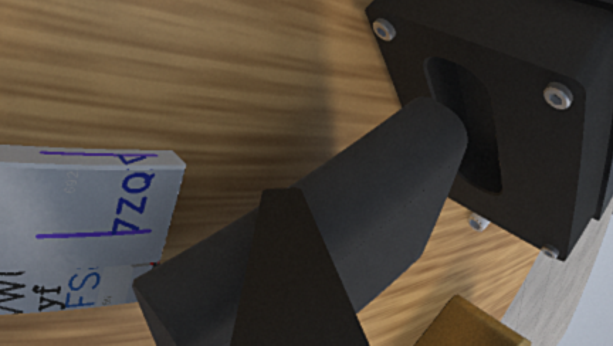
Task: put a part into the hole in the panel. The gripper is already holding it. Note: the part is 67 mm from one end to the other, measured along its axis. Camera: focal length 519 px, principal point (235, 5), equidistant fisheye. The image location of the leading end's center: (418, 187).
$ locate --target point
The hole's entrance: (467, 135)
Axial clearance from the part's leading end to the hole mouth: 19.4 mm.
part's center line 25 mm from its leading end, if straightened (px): (346, 268)
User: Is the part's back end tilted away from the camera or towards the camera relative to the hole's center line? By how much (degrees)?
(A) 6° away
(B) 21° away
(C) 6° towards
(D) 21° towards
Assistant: D
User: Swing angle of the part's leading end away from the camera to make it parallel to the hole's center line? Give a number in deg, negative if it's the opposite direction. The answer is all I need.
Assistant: -21
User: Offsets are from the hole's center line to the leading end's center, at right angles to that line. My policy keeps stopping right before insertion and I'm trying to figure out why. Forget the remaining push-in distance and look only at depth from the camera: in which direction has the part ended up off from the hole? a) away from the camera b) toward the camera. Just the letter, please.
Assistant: b
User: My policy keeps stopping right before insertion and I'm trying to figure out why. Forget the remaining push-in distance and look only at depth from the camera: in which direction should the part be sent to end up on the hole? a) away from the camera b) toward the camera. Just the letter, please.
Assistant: a
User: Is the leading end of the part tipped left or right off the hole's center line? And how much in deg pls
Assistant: 7° right
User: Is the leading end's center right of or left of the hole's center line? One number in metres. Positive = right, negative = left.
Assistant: -0.0016
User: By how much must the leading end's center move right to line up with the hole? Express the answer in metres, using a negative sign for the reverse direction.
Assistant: 0.0016
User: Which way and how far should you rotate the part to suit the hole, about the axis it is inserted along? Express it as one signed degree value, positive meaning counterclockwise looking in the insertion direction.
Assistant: +12°
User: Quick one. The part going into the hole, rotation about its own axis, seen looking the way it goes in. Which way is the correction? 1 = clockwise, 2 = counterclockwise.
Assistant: 2
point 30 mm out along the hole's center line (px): (392, 227)
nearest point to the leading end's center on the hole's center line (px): (421, 194)
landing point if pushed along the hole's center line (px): (465, 128)
